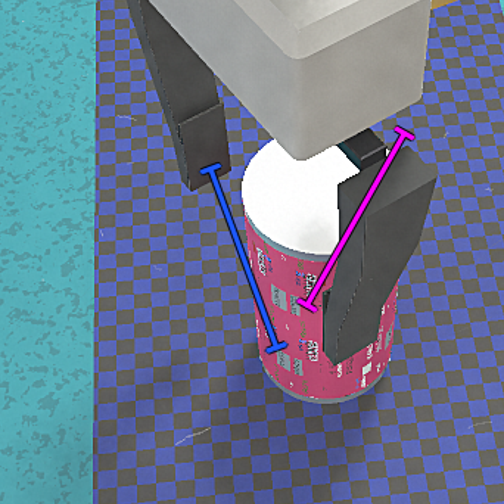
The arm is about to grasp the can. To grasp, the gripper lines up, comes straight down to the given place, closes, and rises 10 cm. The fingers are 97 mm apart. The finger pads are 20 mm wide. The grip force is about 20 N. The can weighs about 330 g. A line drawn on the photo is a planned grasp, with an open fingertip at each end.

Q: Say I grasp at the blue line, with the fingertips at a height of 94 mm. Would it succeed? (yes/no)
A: no
